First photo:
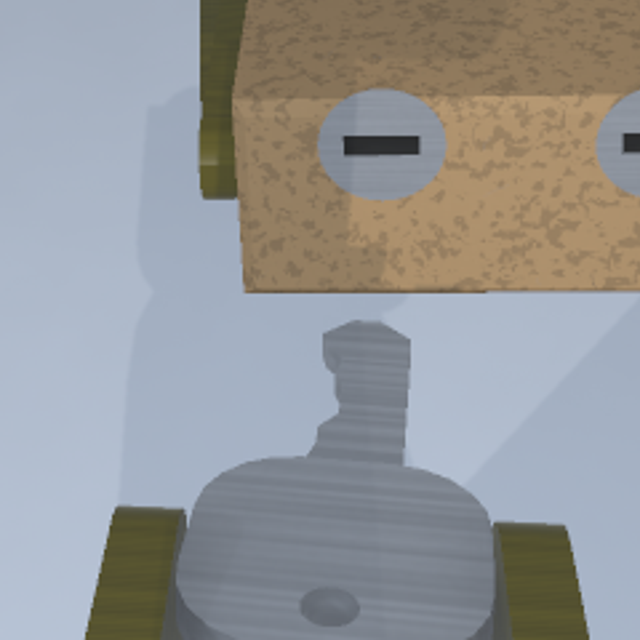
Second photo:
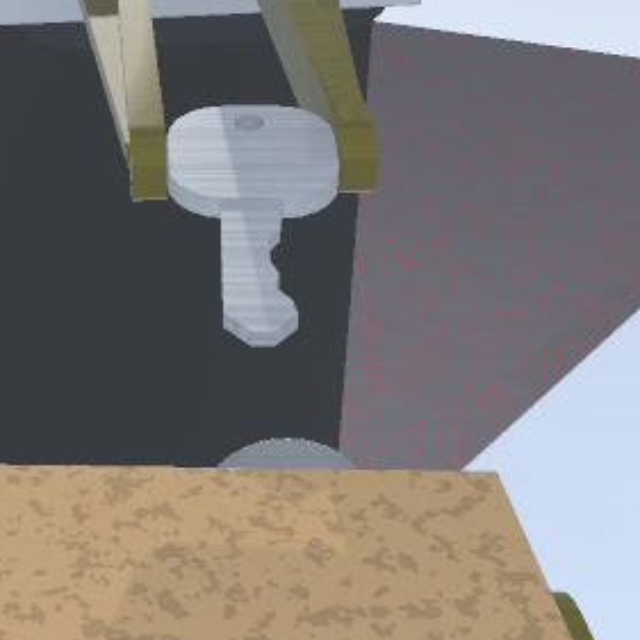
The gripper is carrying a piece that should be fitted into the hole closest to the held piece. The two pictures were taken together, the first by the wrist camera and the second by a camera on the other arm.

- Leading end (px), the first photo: (367, 331)
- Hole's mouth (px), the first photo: (381, 145)
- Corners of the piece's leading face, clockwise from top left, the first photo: (354, 320), (381, 322), (380, 343), (353, 341)
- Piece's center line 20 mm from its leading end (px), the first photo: (352, 450)
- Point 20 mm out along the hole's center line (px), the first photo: (385, 246)
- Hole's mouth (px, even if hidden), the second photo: (284, 506)
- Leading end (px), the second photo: (262, 338)
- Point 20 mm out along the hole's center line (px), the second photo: (257, 372)
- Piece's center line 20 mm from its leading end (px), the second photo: (255, 227)
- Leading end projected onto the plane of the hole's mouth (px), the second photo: (305, 531)
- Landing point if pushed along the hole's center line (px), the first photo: (365, 166)

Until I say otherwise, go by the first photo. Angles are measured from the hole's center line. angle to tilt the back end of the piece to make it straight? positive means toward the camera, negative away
-9°

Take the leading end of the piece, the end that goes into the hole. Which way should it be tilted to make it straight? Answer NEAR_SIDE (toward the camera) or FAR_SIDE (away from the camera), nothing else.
NEAR_SIDE

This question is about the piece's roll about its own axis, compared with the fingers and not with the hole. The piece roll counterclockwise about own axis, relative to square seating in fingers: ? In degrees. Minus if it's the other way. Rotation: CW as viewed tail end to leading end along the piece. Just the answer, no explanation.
0

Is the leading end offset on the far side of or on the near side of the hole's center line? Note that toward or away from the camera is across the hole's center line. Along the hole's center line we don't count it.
Far side
